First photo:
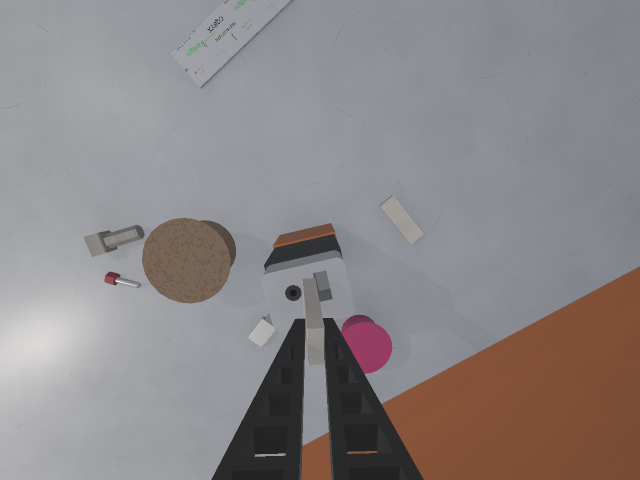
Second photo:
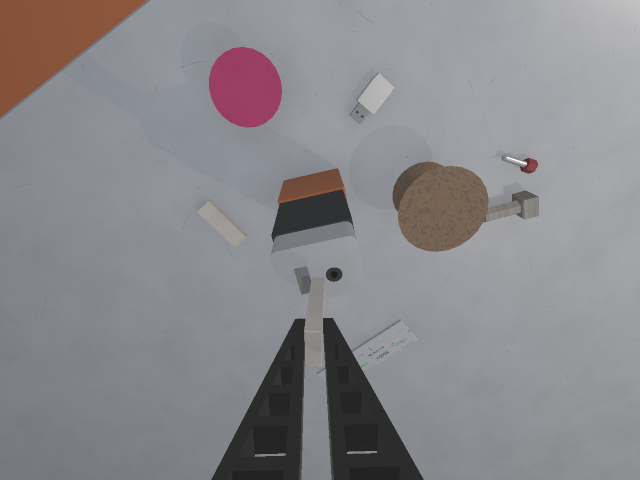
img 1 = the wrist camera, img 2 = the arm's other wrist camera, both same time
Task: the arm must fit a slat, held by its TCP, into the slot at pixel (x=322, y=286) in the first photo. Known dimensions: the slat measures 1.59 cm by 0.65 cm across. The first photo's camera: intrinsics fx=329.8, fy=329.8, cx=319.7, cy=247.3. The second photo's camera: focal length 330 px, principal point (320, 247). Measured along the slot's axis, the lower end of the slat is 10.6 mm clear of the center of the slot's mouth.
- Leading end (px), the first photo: (309, 292)
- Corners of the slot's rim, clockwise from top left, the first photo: (312, 273), (326, 270), (332, 299), (319, 301)
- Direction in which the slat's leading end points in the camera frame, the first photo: [-0.09, -0.30, 0.95]
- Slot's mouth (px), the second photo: (304, 280)
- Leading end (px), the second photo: (318, 291)
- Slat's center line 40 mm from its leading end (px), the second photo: (314, 336)
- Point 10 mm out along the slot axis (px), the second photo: (303, 291)
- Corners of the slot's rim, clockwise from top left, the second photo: (293, 269), (307, 266), (314, 292), (301, 294)
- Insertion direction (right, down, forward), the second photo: [-0.03, -0.44, 0.90]
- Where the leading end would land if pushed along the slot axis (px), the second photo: (317, 280)
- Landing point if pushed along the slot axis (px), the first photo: (309, 286)

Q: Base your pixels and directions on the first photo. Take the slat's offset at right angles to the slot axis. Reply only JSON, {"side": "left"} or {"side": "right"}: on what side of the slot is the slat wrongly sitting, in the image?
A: {"side": "left"}

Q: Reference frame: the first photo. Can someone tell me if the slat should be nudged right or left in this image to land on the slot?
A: It should be nudged right.

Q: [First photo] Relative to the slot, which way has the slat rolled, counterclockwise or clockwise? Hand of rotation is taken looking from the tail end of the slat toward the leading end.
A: Clockwise

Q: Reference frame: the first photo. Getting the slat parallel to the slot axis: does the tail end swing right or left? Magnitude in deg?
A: Left, 3.3 deg

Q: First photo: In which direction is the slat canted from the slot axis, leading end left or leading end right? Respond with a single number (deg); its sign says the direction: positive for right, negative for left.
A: -3.3

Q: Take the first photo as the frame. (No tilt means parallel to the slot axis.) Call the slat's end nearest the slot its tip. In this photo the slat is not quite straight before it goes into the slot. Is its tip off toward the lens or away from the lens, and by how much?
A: Toward the lens, 6.9°

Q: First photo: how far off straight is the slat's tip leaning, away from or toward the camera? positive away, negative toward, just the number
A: -6.9°
